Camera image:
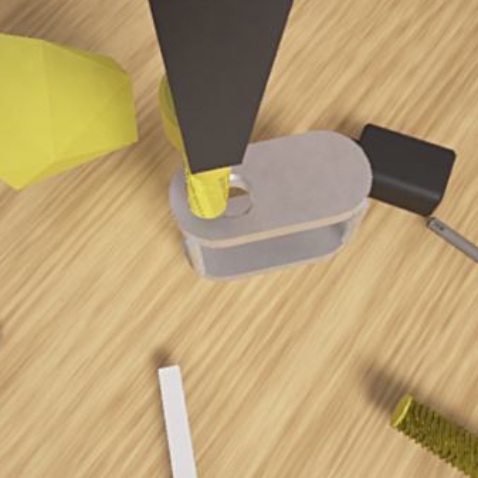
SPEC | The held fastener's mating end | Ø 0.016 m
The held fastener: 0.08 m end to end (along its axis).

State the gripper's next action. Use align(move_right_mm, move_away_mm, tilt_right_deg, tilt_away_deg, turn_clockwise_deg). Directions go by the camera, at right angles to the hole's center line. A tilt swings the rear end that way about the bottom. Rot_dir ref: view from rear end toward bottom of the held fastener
align(9.8, 1.4, -3, 7, 0)
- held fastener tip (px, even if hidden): (207, 200)
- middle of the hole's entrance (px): (231, 196)
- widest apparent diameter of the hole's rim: 42 px
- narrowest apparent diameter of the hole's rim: 37 px
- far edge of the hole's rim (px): (229, 177)
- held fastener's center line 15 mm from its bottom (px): (207, 186)
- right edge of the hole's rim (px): (252, 193)
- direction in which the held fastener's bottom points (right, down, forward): [-0.01, 0.29, 0.96]
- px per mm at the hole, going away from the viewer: 2.2
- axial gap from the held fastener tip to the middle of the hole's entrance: 1.1 mm
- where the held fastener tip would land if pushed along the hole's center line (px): (208, 201)
